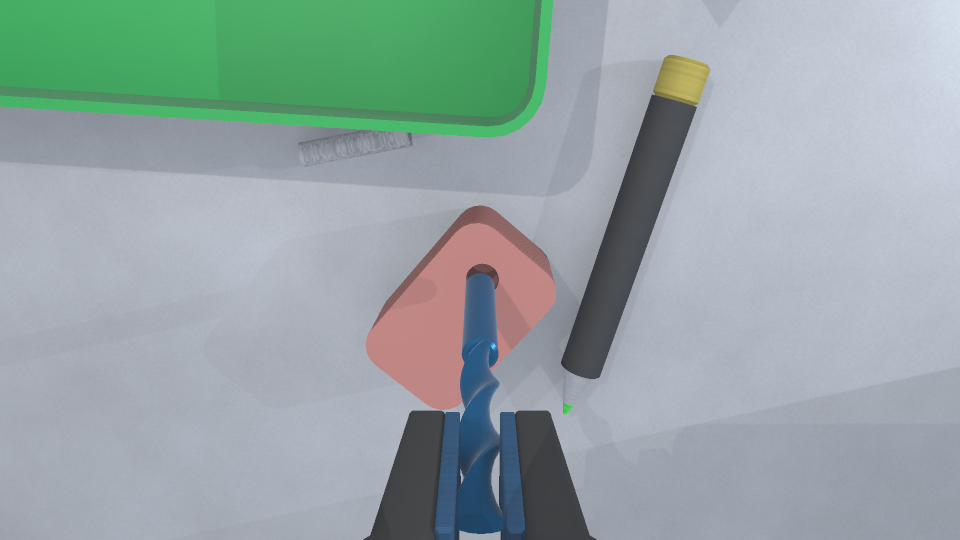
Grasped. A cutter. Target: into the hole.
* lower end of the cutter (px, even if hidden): (480, 285)
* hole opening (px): (482, 279)
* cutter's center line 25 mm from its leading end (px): (480, 325)
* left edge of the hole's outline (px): (465, 277)
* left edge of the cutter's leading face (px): (468, 284)
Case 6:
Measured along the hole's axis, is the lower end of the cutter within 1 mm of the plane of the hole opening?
no
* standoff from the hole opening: 6.7 mm
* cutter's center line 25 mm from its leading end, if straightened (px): (476, 319)
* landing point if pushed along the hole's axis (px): (480, 278)
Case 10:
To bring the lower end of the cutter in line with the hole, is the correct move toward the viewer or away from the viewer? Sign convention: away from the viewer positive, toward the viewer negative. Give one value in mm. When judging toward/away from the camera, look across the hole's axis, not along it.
0.3
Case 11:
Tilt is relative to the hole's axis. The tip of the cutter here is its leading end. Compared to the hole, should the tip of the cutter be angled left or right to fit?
Right.
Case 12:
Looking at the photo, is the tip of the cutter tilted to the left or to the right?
To the left.
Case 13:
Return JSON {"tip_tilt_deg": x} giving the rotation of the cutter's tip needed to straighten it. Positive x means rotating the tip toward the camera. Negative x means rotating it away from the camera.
{"tip_tilt_deg": -3.2}
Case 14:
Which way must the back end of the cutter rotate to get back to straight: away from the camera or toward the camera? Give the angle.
Toward the camera, 3.2°
